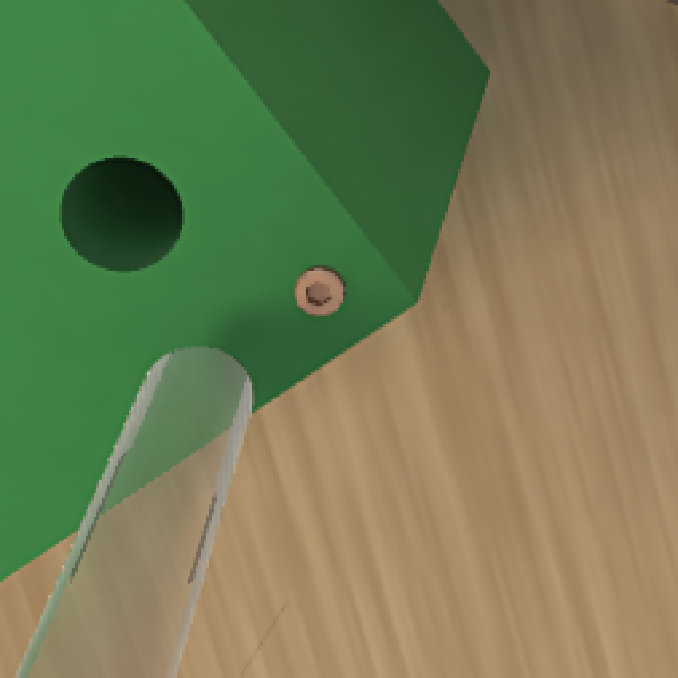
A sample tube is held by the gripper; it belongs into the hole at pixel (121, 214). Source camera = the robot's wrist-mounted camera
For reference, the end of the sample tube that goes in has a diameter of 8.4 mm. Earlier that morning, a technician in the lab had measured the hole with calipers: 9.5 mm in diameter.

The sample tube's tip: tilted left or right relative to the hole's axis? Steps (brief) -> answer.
Tip at (198, 394)
30 mm back along its center line: (133, 575)
If it were straight, that would be at (88, 599)
The difference has a component of 45.5 px right
At about 16.41 px/mm, that's 45.5 / 16.41 = 2.8 mm
Its rear end leans asin(2.8 / 30) = 5° that way, so its tip points left
=> Left
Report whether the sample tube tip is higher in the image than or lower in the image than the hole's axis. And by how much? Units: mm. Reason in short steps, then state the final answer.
Tip at (198, 394), hole at (121, 214)
Gap along the axis ≈ 6.6 mm
Pushed straight in, it lands at (216, 358)
Its miss has a component of 147.4 px down in the image
Scale that way ≈ 11.9 px/mm
Offset = 147.4 / 11.9 = 12.4 mm
=> 12.4 mm lower
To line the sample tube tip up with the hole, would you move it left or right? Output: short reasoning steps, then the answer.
Tip at (198, 394), hole at (121, 214)
Gap along the axis ≈ 6.6 mm
Pushed straight in, it lands at (216, 358)
Its miss has a component of 85.4 px right
Scale that way ≈ 12.88 px/mm
Offset = 85.4 / 12.88 = 6.6 mm
=> Left
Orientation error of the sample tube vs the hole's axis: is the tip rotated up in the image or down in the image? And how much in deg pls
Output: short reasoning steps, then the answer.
Tip at (198, 394)
30 mm back along its center line: (133, 575)
If it were straight, that would be at (88, 599)
The difference has a component of 20.7 px up in the image
At about 14.69 px/mm, that's 20.7 / 14.69 = 1.4 mm
Its rear end leans asin(1.4 / 30) = 3° that way, so its tip points down in the image
=> 3° down
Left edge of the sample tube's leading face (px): (147, 397)
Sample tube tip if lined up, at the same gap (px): (98, 244)
